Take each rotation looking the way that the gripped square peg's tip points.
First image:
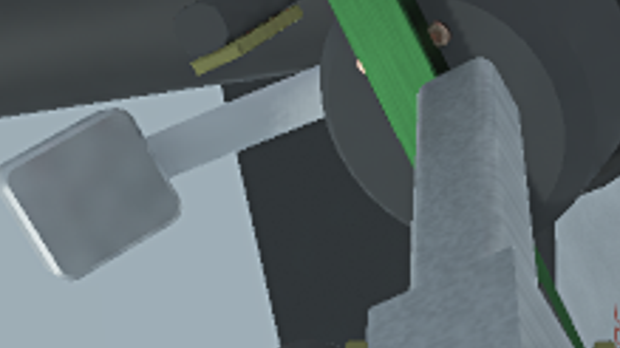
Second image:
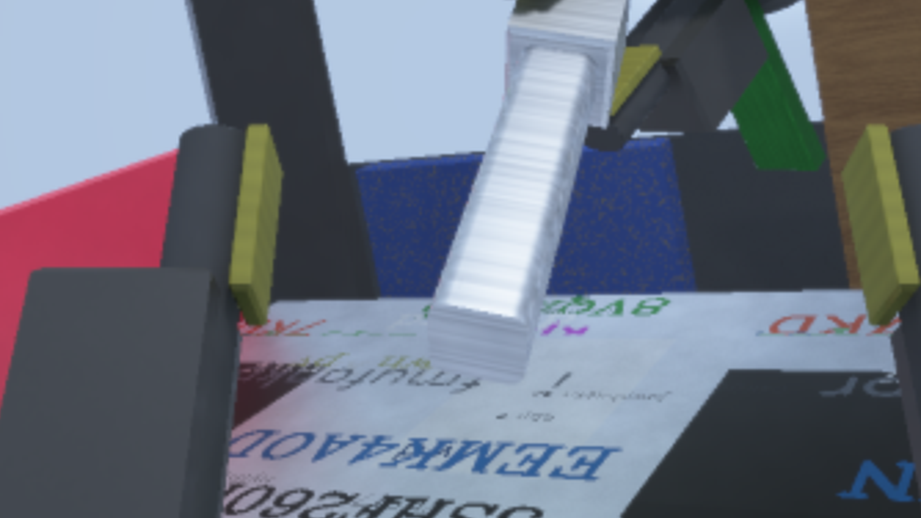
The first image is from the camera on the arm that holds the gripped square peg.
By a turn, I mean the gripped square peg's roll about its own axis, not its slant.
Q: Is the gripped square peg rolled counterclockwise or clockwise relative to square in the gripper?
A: counterclockwise
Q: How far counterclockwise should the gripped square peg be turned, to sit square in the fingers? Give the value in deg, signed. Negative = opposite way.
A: -29
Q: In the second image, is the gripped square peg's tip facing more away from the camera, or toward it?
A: toward
